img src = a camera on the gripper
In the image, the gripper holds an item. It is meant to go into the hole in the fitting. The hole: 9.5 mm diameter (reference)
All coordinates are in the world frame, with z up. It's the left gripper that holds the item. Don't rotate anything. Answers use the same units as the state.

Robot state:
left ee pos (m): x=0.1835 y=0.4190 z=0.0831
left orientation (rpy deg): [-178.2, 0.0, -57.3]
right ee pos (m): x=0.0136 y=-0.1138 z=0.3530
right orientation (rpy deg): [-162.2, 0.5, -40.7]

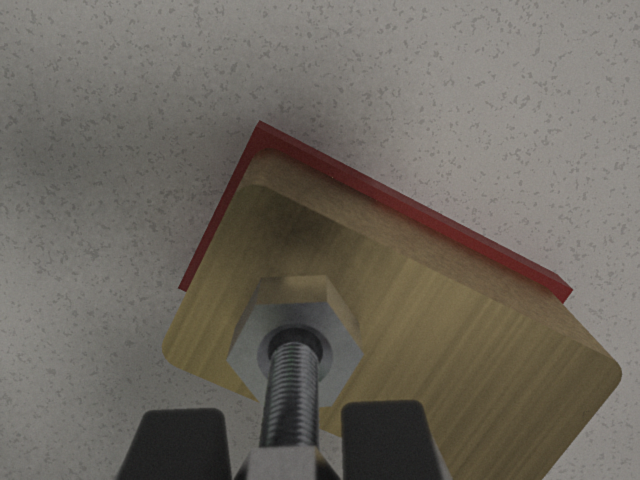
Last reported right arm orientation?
[-162.2, 0.5, -40.7]
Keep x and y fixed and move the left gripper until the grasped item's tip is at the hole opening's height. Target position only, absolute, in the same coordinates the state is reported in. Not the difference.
x=0.1835 y=0.4190 z=0.0805
